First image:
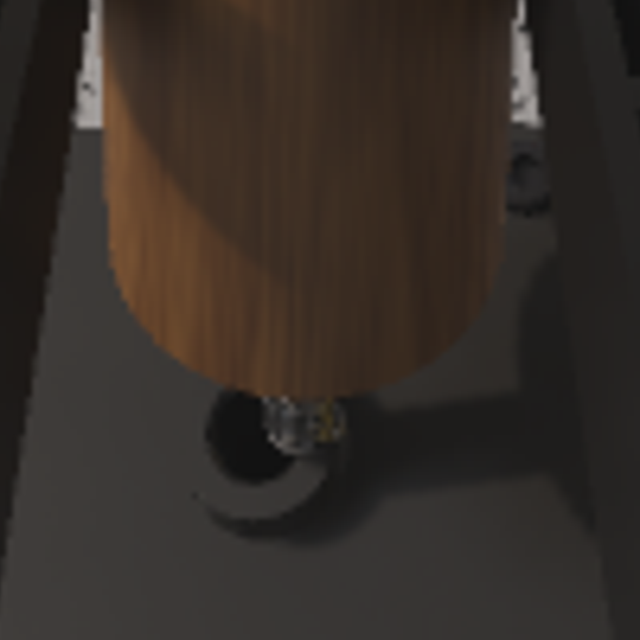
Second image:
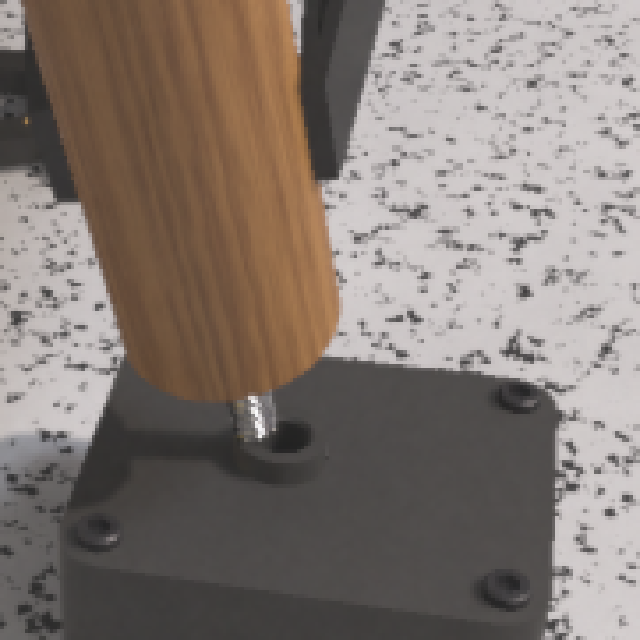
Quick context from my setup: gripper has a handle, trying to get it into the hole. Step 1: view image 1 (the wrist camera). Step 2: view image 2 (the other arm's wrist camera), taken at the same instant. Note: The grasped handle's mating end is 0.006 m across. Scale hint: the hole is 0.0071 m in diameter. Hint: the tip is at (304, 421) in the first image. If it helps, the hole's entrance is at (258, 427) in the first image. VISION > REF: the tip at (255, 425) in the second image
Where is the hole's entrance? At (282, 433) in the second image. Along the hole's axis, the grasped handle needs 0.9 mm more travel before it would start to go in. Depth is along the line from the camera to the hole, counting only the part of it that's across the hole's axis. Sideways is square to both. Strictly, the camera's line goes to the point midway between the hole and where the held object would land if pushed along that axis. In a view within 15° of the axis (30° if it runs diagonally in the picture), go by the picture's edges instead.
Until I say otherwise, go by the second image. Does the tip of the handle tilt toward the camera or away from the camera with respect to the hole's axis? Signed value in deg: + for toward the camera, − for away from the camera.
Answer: -13
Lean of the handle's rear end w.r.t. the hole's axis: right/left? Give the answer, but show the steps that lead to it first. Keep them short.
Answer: Tip at (255, 425)
50 mm back along its center line: (189, 143)
If it were straight, that would be at (273, 82)
The difference has a component of 78.1 px left
At about 8.84 px/mm, that's 78.1 / 8.84 = 8.8 mm
Its rear end leans asin(8.8 / 50) = 10° that way, so its tip points right
Answer: left
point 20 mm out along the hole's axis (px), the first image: (205, 306)
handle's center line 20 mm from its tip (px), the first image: (306, 232)
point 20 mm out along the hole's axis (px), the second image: (290, 309)
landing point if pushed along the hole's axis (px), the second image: (255, 430)
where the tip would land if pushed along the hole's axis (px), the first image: (306, 427)
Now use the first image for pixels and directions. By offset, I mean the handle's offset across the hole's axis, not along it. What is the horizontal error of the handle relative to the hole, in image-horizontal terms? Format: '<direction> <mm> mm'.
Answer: right 3.3 mm
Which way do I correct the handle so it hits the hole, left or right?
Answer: left
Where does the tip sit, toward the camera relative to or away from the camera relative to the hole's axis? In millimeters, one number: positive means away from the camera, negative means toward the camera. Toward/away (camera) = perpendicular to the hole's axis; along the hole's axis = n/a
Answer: -1.7
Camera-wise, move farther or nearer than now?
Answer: Farther
